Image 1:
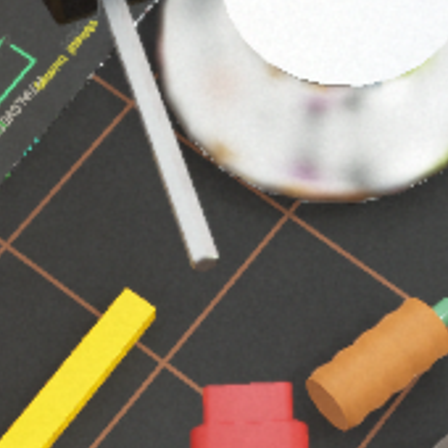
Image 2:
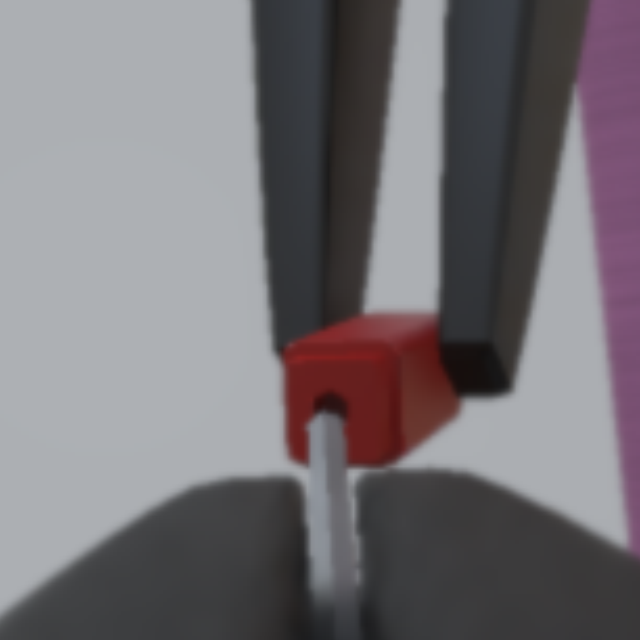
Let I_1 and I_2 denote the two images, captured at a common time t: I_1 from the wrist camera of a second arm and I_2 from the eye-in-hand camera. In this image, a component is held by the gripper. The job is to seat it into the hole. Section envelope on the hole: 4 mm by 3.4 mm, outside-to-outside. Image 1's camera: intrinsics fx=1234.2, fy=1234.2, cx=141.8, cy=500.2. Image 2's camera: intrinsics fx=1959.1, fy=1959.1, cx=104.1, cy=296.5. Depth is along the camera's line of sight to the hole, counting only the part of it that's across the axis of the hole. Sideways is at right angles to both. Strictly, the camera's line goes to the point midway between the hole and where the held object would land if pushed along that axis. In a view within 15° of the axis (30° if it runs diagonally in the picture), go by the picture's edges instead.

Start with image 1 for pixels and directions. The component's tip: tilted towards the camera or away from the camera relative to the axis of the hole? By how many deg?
Towards, 6°
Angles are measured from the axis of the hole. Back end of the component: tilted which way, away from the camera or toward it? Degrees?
Away from the camera, 6°
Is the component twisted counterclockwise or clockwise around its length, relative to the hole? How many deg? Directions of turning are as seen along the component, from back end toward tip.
Can't tell exactly from this view: somewhere between 18° clockwise and 12° counterclockwise. I'd look again from closer, or from another side.
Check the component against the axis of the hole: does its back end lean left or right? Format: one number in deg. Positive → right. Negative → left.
-15
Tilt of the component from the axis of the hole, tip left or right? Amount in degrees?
Right, 15°
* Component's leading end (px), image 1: (206, 264)
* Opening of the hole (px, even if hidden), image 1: (247, 403)
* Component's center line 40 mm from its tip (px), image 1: (123, 33)
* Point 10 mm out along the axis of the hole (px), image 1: (244, 326)
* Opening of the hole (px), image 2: (330, 411)
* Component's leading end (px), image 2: (326, 429)
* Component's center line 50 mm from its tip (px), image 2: (336, 599)
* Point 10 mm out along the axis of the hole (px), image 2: (304, 425)
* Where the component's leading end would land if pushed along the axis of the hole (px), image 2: (371, 402)
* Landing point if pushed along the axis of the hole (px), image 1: (210, 402)
